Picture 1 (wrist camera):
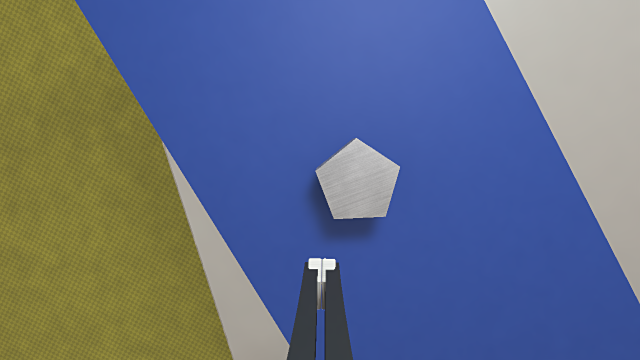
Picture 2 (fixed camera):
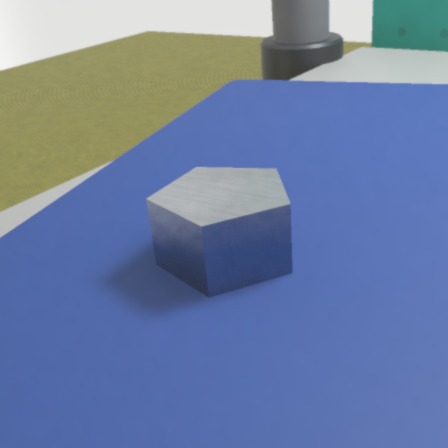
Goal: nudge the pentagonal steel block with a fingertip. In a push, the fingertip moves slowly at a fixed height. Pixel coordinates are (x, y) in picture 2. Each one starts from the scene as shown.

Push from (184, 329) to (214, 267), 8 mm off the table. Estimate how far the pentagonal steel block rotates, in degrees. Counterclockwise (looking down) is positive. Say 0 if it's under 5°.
0

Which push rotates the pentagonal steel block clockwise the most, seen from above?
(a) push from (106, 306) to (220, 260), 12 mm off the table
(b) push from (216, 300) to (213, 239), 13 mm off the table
(b)

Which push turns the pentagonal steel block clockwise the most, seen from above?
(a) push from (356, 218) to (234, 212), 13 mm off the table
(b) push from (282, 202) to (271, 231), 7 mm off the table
(b)
